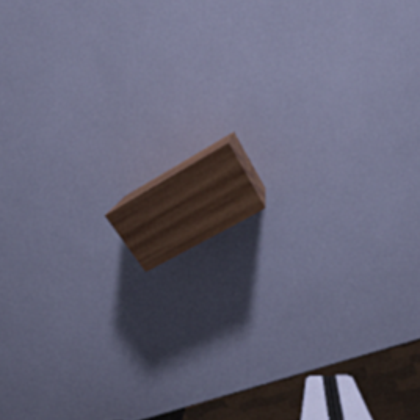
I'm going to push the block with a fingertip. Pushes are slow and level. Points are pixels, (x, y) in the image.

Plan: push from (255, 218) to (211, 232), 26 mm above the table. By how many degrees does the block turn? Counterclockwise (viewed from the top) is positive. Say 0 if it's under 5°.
0
